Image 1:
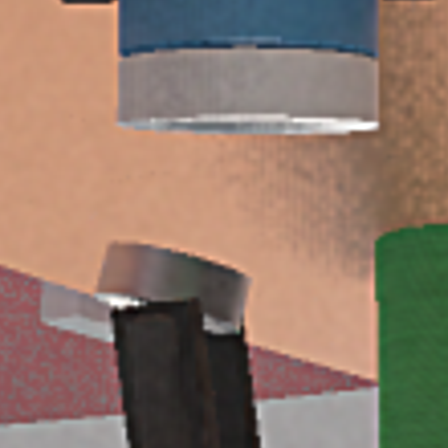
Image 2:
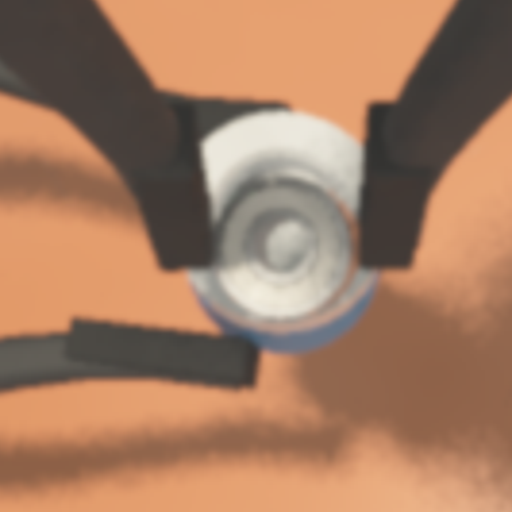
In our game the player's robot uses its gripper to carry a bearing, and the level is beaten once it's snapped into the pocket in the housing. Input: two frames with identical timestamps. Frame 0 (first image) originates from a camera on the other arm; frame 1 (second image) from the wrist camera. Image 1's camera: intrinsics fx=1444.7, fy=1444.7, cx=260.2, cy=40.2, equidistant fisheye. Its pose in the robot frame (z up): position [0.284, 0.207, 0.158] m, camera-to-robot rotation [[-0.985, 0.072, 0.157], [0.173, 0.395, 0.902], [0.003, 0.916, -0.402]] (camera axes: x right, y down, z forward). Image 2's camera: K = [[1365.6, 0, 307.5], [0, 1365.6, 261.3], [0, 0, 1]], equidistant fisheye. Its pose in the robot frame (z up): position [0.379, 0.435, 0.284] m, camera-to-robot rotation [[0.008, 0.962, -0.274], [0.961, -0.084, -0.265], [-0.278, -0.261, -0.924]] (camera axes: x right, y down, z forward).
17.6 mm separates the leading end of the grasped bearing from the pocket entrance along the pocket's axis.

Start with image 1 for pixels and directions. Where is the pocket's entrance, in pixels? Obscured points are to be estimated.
(248, 126)

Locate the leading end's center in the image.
(179, 263)

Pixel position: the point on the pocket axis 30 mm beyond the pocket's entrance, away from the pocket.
(247, 362)

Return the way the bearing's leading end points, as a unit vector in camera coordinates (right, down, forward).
[0.23, -0.92, 0.30]

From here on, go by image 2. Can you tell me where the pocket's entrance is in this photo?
(280, 215)

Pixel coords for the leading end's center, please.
(292, 248)

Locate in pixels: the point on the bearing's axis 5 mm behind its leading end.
(284, 247)

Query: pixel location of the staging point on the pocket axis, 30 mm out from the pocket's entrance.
(275, 157)

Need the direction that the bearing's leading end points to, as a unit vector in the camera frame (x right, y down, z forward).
[0.22, 0.02, 0.98]

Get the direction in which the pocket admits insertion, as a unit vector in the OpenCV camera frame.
[0.00, 0.22, 0.98]

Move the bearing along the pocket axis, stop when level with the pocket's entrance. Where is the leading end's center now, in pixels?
(293, 275)

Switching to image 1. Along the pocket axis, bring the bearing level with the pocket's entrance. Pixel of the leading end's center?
(180, 127)

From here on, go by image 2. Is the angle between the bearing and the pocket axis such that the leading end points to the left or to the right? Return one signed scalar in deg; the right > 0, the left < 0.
13

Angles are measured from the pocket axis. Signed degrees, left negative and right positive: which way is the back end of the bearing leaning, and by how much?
-13°

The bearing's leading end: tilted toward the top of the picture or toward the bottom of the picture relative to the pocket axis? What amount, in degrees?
Up, 11 deg

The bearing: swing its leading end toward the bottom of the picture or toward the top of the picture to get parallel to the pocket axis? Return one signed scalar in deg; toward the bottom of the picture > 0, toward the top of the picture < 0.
11

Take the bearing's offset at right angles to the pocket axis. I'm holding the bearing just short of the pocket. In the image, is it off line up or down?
down

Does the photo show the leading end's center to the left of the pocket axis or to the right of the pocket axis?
Right

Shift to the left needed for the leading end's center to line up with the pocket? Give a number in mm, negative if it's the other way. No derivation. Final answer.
2.1

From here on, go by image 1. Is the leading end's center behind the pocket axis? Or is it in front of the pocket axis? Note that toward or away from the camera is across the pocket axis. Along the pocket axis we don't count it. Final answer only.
Behind

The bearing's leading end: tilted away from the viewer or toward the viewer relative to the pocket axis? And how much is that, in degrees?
Away, 11 deg
